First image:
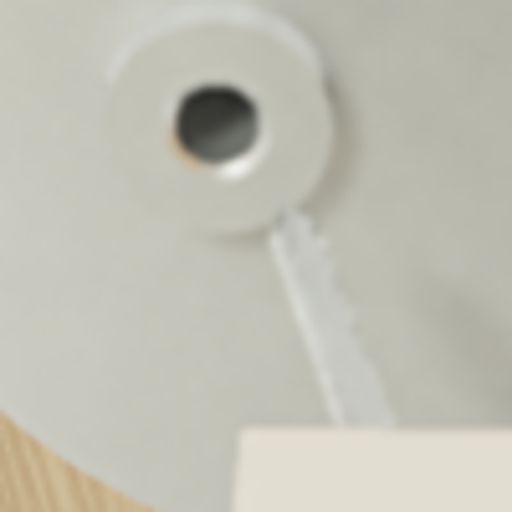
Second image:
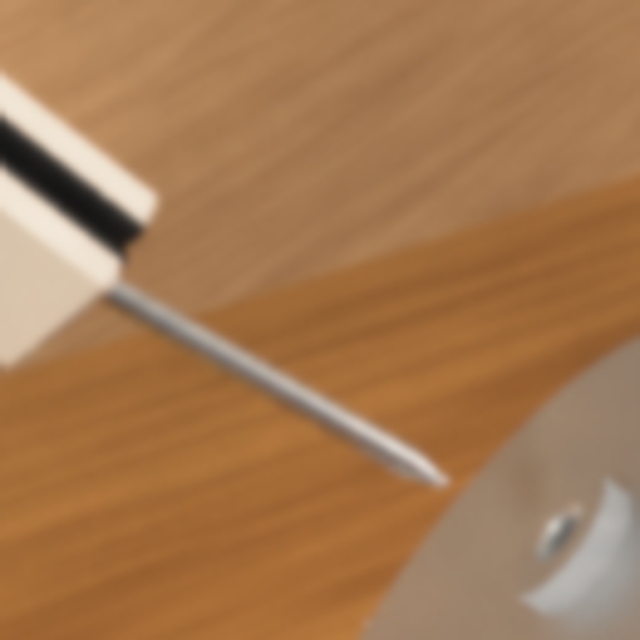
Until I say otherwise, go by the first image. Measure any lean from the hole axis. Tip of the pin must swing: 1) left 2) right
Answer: 2
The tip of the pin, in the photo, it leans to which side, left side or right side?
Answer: left
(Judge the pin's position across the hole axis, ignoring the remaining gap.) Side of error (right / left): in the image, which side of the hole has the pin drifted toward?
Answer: Right
